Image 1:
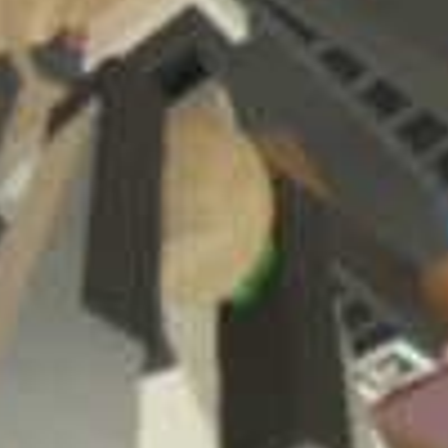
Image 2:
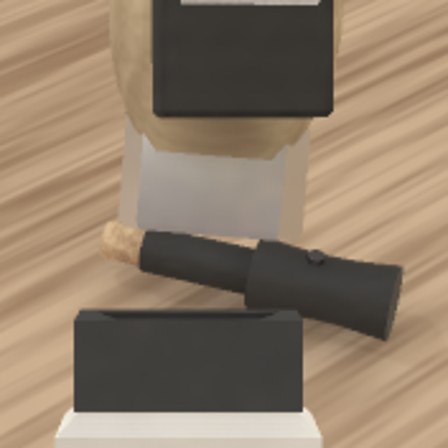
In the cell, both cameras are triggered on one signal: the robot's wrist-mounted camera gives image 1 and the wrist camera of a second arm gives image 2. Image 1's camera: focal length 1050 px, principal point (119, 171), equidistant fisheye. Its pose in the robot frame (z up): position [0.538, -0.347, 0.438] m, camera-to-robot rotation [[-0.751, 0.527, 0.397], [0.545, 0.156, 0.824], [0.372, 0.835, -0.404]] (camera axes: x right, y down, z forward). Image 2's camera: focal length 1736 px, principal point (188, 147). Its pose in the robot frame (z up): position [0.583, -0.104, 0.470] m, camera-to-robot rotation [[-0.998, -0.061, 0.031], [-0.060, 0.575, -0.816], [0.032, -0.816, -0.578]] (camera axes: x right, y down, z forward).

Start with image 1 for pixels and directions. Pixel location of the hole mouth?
(163, 86)
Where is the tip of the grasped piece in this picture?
(183, 119)
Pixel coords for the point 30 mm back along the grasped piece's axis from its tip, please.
(196, 259)
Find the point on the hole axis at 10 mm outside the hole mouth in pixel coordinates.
(162, 128)
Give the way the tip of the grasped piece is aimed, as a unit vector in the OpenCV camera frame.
[0.00, -0.58, 0.81]
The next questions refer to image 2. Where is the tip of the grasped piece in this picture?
(208, 233)
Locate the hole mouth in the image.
(188, 315)
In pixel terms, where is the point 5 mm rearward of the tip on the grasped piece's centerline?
(212, 176)
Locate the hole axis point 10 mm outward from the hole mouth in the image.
(188, 202)
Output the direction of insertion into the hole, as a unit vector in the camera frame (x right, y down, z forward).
[0.00, 1.00, 0.01]
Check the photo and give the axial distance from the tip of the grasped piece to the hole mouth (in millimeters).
7 mm
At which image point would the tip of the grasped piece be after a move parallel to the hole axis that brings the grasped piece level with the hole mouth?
(208, 318)
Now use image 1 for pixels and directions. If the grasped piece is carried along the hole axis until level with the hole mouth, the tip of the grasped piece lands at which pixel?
(183, 89)
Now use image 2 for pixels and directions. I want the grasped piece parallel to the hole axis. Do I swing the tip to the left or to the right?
Right
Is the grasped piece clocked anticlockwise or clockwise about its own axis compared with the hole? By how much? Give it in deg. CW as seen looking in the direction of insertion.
Clockwise, 3°
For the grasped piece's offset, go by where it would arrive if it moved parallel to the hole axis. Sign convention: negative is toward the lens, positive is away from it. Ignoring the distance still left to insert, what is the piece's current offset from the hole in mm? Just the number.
-2
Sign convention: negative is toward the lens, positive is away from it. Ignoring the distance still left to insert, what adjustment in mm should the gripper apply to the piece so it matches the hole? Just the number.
2
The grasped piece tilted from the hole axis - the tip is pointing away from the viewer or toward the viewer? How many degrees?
Toward, 1°
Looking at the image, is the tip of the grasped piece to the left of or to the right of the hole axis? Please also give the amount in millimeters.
Right, 2 mm
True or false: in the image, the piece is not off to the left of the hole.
True
